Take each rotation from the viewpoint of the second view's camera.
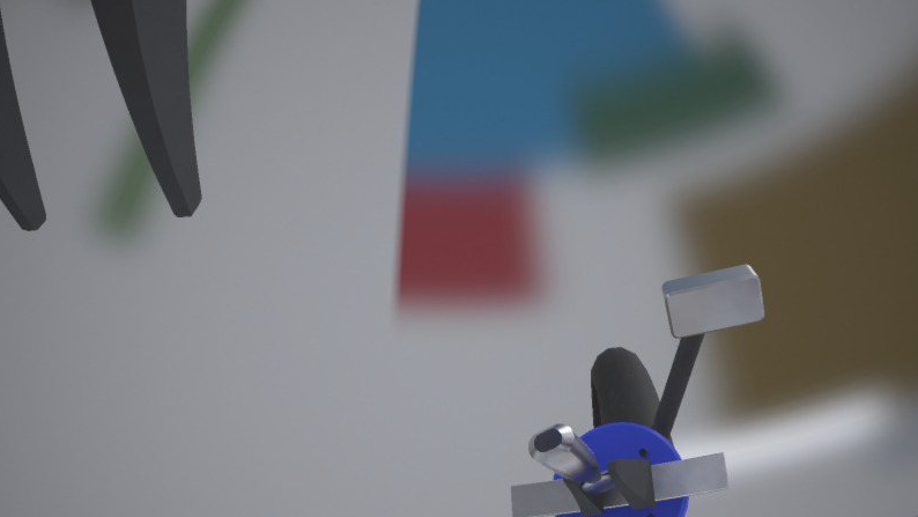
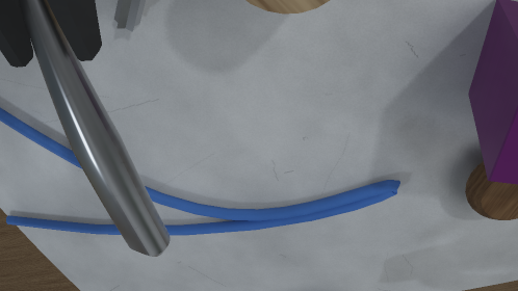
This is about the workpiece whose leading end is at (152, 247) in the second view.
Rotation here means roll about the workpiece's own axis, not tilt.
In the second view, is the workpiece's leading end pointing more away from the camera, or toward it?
Away
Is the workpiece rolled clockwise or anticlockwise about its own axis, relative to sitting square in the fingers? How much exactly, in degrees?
Clockwise, 17 degrees
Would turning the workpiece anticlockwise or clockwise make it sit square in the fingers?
Anticlockwise
